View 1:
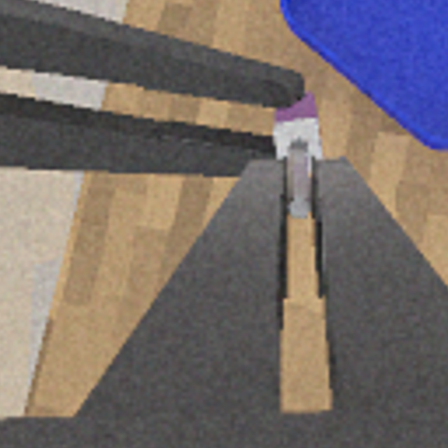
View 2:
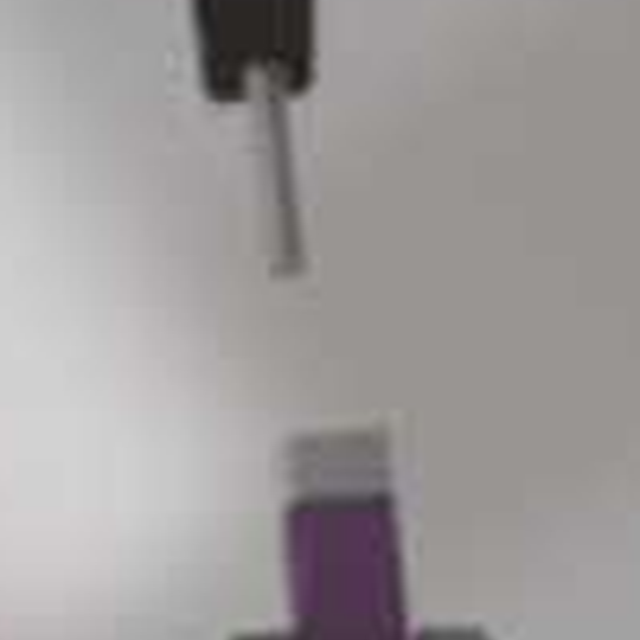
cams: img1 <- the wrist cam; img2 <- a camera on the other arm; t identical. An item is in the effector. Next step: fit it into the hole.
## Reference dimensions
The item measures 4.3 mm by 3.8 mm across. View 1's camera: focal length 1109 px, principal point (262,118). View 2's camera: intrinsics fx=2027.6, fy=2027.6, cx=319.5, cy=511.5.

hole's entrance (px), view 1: (298,149)
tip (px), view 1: (298,160)
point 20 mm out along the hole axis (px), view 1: (299,175)
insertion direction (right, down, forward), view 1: [0.02, -0.22, 0.98]
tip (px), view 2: (286,271)
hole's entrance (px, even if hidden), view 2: (329,443)
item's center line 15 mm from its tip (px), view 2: (271,128)
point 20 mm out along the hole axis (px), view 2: (307,247)
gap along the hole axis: 17.6 mm
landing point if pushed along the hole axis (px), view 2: (304,445)
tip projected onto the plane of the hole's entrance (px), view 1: (297,138)
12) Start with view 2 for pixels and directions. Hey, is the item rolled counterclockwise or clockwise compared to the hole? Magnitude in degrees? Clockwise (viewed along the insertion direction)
Can't tell exactly from this view: probably between 7 degrees counterclockwise and 46 degrees counterclockwise. A closer look or another angle would help.
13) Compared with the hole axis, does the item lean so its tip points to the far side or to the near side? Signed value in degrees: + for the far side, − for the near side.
0
